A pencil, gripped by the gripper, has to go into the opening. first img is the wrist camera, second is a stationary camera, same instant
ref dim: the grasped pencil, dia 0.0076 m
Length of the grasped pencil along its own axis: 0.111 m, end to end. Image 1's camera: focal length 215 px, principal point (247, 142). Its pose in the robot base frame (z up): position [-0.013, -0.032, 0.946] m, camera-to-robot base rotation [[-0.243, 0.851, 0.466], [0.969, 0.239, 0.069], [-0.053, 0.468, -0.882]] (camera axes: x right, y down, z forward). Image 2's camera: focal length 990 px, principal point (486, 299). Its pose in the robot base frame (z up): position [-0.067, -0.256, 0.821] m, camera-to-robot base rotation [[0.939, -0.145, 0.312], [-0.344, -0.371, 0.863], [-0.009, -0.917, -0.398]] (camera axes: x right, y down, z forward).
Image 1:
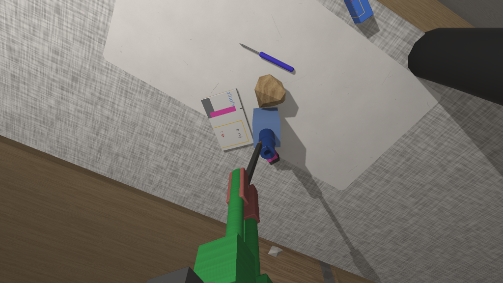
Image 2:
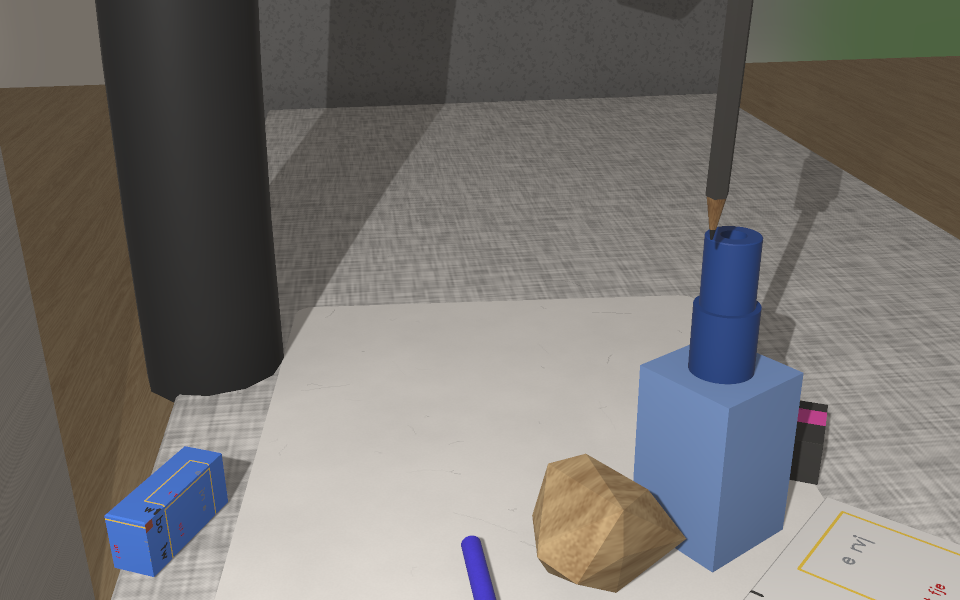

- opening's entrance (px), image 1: (267, 153)
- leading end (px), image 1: (261, 140)
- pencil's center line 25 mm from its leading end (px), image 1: (258, 148)
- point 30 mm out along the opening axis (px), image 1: (268, 166)
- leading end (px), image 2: (711, 239)
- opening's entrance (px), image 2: (733, 234)
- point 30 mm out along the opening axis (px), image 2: (742, 149)
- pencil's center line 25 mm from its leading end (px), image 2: (720, 168)
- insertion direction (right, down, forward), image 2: [0.01, 0.92, 0.40]
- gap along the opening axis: 5.4 mm
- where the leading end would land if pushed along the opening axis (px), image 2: (710, 255)
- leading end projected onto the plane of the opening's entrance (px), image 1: (261, 138)
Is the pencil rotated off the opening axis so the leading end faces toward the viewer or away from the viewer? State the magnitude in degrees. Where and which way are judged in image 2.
away, 10 deg
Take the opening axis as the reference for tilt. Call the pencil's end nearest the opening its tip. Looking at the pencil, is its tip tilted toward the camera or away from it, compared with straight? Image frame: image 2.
away
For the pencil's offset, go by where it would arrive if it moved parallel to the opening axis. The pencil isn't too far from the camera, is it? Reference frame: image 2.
No, it isn't.
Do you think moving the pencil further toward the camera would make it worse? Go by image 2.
Yes
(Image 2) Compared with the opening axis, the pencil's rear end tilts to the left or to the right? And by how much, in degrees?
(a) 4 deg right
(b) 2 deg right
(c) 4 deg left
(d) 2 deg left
b
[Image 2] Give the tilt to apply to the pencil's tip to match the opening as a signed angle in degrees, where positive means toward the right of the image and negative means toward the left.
+2°
